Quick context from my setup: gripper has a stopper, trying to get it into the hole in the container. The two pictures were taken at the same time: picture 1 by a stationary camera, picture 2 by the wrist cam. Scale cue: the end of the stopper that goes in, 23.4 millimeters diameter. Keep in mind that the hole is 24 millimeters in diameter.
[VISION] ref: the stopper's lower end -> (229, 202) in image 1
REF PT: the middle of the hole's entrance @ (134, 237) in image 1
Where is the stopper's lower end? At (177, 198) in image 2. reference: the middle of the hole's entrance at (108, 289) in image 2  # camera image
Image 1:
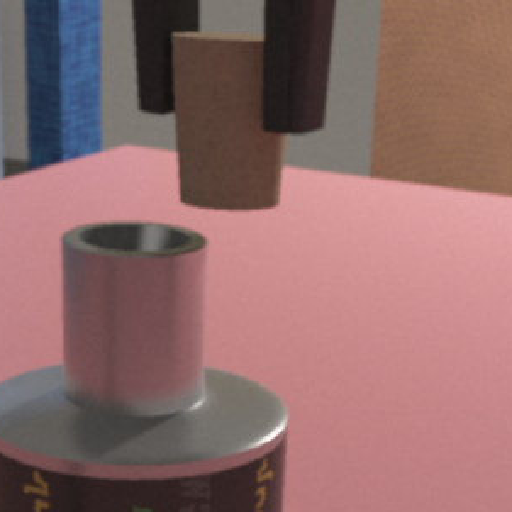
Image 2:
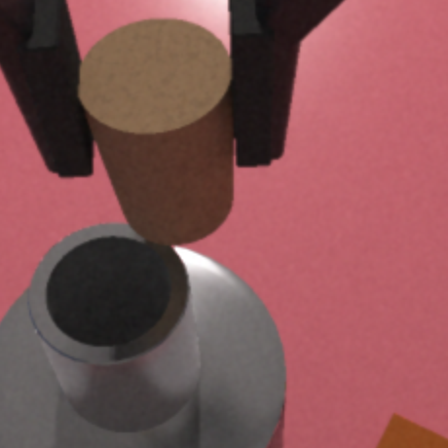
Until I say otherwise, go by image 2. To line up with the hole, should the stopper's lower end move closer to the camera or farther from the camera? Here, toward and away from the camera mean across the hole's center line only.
Closer

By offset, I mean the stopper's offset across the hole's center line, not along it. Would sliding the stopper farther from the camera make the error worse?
Yes

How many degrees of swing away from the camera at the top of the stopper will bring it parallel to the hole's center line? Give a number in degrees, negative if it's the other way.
-2

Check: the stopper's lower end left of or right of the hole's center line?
Right

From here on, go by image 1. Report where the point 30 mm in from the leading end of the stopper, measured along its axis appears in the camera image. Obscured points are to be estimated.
(232, 55)

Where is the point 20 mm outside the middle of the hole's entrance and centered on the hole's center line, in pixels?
(135, 141)

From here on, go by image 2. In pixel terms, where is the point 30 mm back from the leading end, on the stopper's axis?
(156, 89)

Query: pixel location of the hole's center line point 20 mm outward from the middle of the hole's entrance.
(91, 232)

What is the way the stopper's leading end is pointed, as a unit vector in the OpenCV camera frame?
[0.10, 0.53, 0.84]

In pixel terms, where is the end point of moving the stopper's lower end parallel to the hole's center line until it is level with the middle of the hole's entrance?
(180, 220)

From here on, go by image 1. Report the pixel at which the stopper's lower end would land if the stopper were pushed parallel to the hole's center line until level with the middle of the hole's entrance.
(228, 236)
